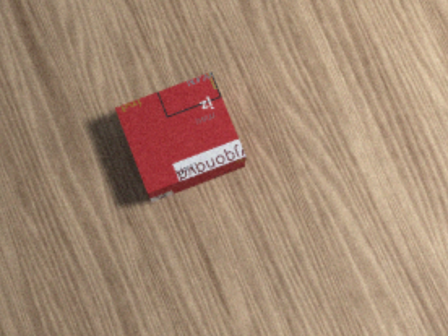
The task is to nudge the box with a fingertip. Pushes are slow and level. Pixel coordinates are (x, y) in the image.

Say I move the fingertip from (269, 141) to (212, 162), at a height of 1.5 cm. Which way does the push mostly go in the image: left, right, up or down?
left

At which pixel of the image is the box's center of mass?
(181, 138)

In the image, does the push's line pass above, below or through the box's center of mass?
Below it

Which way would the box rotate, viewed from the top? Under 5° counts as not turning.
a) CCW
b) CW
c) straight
b
